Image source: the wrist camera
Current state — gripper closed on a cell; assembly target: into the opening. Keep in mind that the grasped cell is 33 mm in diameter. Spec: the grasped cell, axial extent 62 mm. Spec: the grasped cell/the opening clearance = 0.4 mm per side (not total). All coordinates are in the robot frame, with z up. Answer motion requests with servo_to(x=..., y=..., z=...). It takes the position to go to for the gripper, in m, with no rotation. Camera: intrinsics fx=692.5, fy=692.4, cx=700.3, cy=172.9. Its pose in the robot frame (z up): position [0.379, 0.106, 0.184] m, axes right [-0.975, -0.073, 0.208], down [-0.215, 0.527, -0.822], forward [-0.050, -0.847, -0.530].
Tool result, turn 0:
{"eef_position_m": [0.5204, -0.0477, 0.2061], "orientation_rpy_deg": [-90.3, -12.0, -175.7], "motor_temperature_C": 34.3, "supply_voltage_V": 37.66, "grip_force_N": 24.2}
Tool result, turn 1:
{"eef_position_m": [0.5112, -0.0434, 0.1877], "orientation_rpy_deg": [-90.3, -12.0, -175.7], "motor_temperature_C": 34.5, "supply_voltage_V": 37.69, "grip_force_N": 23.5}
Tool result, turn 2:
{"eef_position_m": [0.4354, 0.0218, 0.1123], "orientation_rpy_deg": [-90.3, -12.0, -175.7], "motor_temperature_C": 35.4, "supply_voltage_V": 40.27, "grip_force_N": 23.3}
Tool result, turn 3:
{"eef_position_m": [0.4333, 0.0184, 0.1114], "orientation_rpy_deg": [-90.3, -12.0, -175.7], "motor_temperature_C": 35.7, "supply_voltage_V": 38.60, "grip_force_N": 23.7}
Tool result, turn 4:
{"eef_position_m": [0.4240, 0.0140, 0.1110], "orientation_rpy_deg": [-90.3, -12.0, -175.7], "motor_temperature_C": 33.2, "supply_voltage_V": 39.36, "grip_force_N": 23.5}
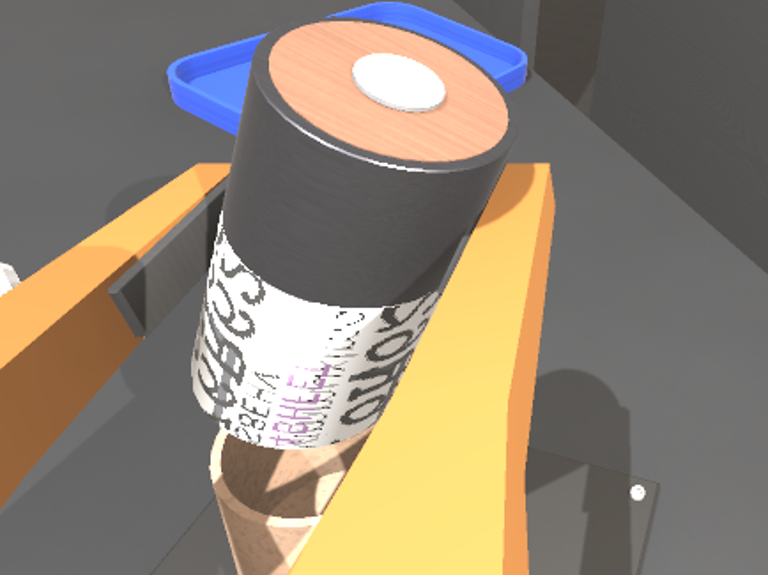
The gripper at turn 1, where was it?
[0.5112, -0.0434, 0.1877]

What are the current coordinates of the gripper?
[0.4240, 0.0140, 0.1110]

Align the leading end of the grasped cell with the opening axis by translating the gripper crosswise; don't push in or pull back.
servo_to(x=0.4234, y=0.0123, z=0.1110)
